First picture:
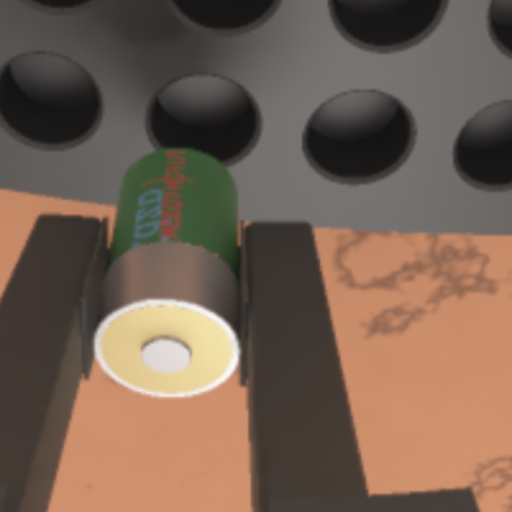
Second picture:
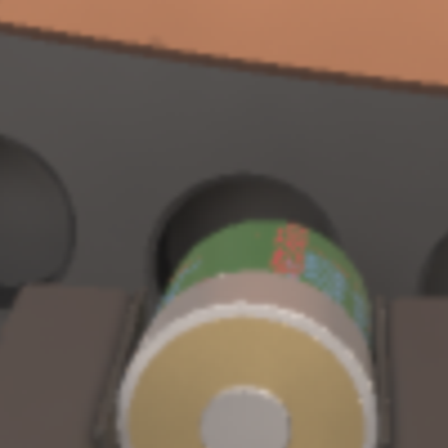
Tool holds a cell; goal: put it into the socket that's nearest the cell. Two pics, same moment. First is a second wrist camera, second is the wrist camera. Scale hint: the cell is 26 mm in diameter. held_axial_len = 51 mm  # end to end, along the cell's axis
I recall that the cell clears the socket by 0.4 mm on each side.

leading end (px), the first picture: (178, 195)
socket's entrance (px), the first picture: (203, 124)
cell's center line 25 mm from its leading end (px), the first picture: (173, 265)
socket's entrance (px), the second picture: (244, 269)
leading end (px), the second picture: (267, 317)
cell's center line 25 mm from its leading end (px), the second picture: (258, 365)
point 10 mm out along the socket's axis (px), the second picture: (240, 283)
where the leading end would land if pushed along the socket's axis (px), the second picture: (276, 270)
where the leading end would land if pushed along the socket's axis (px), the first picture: (184, 123)
